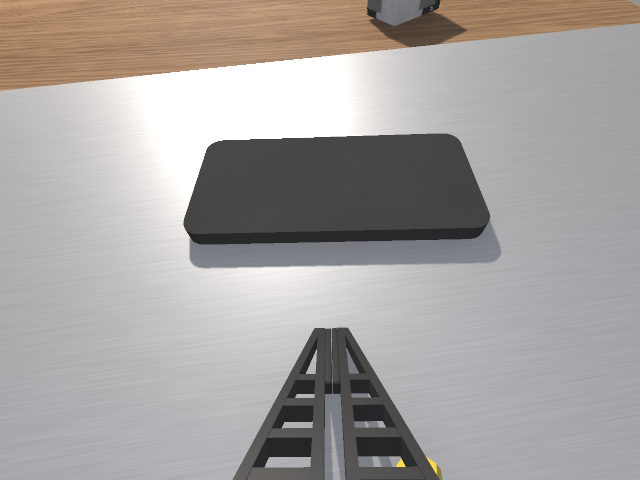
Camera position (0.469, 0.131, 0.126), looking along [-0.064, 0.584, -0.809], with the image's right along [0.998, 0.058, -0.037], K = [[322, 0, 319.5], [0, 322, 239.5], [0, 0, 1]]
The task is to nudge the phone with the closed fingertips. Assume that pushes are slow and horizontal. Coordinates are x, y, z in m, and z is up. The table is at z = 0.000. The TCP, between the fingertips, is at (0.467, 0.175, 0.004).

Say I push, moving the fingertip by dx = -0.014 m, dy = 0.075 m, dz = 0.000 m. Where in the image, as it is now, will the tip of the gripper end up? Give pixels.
(310, 191)

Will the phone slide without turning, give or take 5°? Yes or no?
No

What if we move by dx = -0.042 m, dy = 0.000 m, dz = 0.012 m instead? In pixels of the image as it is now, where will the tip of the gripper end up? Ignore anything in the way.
(216, 315)

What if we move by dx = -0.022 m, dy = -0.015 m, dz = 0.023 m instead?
(255, 349)
